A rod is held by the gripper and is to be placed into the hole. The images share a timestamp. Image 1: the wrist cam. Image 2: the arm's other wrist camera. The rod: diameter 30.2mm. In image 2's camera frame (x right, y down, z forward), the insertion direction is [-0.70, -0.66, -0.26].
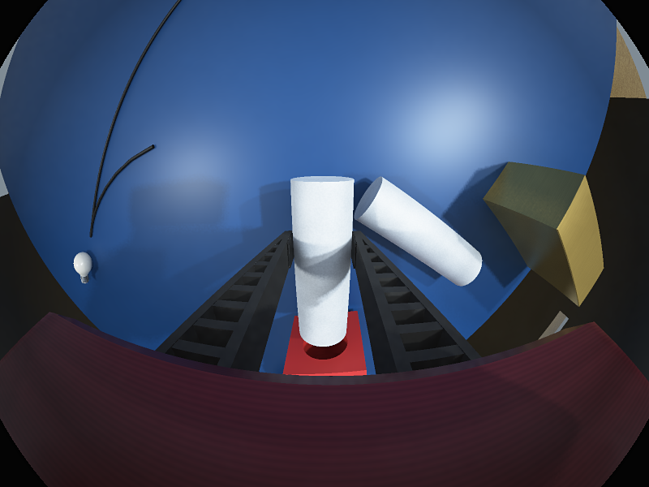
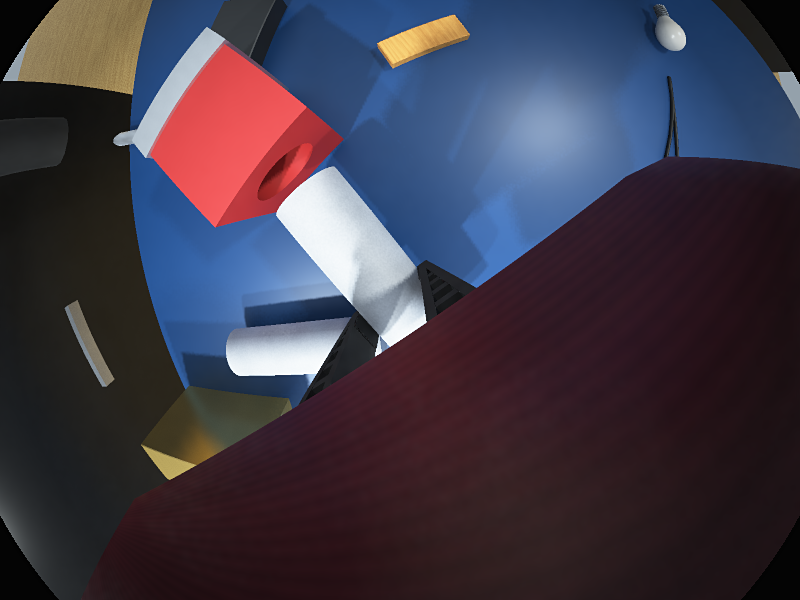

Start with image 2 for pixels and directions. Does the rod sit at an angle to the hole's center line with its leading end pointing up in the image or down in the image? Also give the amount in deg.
7° up
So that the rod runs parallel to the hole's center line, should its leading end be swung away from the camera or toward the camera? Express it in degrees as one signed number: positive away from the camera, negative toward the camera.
1
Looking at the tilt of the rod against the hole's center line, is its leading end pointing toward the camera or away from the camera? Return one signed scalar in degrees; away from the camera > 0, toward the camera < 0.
-1
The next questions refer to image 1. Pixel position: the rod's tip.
(322, 329)
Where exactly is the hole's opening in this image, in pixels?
(325, 342)
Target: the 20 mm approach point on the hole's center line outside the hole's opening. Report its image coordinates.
(321, 321)
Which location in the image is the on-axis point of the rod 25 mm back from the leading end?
(322, 298)
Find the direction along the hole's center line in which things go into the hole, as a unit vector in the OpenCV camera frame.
[0.12, 0.93, 0.35]
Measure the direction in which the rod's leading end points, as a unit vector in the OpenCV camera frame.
[0.00, 0.93, 0.37]
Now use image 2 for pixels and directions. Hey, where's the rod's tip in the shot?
(306, 191)
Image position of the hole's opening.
(285, 172)
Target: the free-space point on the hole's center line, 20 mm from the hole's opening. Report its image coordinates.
(319, 204)
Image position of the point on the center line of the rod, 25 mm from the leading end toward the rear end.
(345, 238)
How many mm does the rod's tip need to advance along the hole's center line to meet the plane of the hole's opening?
12.4 mm
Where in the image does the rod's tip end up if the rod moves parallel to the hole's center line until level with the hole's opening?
(285, 172)
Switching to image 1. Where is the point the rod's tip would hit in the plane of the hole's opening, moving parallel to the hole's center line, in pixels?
(325, 342)
